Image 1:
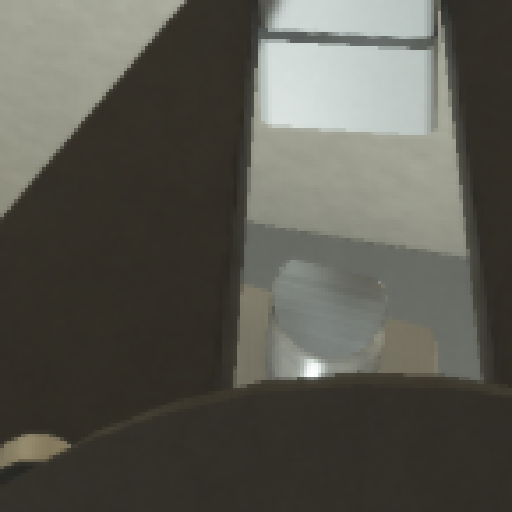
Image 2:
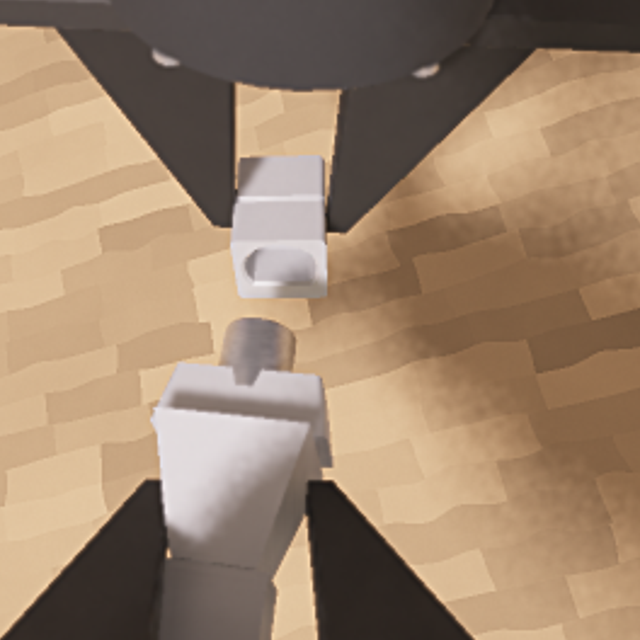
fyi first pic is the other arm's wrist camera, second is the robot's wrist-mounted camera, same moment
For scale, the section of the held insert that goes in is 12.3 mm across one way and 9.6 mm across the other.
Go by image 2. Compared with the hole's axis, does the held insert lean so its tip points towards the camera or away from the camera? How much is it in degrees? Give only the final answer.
towards, 7°
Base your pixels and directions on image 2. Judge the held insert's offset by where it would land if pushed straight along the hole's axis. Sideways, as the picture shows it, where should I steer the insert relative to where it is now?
Further right
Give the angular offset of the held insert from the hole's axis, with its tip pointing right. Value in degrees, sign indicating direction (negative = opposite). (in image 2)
6
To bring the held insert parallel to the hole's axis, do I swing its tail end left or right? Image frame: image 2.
right
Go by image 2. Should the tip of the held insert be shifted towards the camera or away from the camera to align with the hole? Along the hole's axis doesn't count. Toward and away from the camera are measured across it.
away
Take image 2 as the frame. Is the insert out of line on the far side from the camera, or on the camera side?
On the camera side, 9.0 mm.
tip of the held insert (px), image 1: (329, 299)
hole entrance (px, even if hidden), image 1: (354, 66)
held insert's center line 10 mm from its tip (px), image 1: (321, 364)
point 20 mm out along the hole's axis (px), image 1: (356, 220)
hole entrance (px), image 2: (280, 270)
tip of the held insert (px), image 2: (261, 334)
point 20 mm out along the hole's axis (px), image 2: (277, 360)
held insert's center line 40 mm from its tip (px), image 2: (216, 595)
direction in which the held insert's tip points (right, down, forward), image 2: [0.17, -0.76, 0.63]
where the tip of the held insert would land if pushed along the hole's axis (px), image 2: (266, 239)
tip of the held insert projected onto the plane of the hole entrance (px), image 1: (326, 131)
